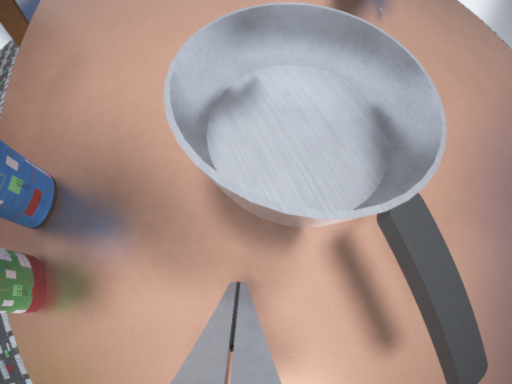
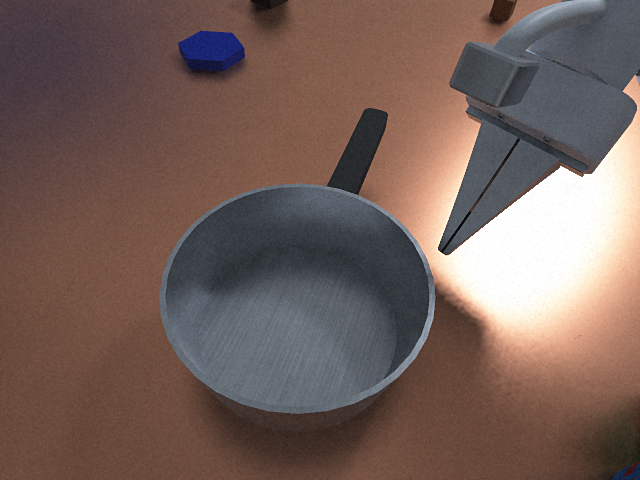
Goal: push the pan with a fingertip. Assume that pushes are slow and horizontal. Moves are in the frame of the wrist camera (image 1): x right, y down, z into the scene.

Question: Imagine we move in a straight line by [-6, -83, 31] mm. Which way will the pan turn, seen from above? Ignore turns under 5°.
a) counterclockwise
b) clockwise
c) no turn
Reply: b

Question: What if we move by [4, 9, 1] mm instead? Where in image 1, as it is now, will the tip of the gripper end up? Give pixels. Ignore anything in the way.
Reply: [247, 300]
